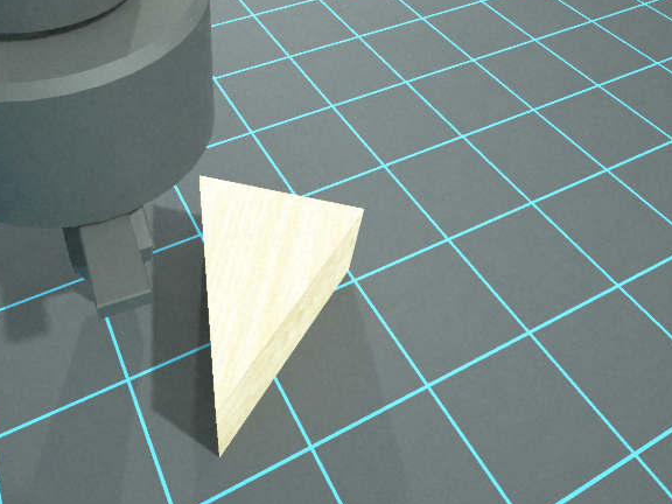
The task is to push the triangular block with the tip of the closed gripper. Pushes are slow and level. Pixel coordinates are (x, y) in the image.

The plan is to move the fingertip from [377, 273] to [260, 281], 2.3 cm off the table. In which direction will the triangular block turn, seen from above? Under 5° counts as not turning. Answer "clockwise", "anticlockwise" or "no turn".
anticlockwise
